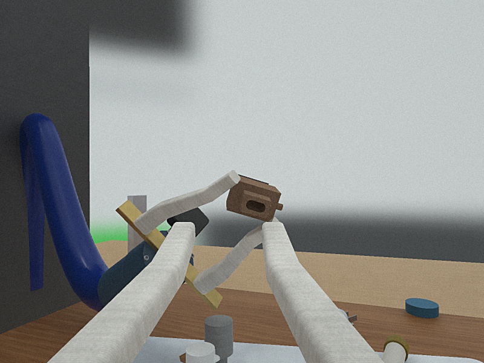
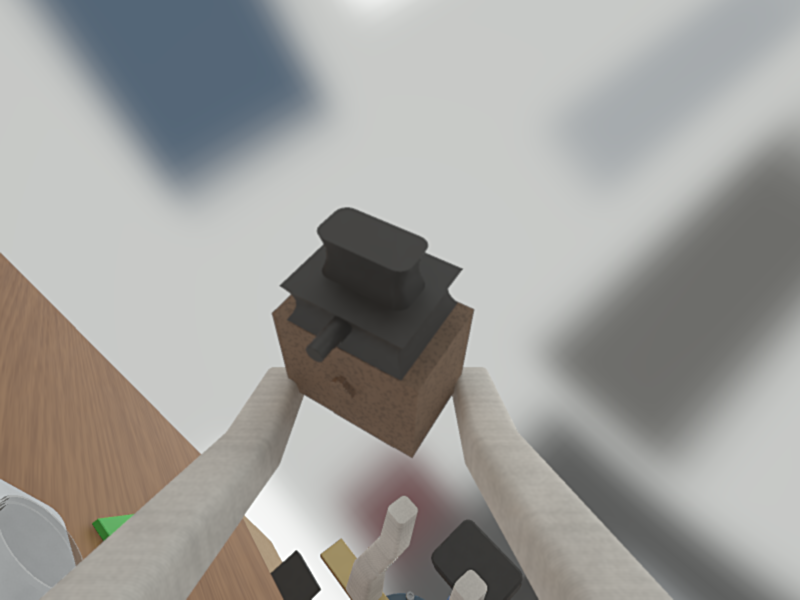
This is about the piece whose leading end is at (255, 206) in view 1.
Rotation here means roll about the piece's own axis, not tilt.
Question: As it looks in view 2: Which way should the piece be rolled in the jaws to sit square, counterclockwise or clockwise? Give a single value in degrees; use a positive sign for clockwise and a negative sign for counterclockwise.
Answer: -31
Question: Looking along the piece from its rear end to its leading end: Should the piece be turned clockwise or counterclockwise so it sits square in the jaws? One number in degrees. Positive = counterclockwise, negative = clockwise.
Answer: +31
